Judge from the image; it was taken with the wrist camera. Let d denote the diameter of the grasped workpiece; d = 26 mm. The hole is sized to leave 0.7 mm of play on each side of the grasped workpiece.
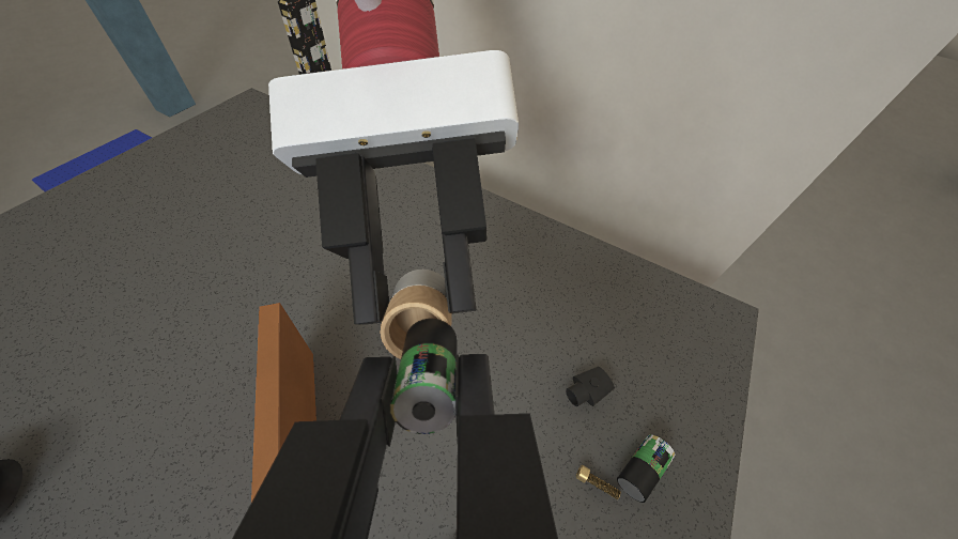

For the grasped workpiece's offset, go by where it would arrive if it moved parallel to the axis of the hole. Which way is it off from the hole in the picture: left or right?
Right
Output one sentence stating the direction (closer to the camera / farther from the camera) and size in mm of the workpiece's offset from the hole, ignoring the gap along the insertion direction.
The workpiece is 1.9 mm farther from the camera.
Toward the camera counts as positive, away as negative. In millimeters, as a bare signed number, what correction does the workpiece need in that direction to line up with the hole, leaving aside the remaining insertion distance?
1.9
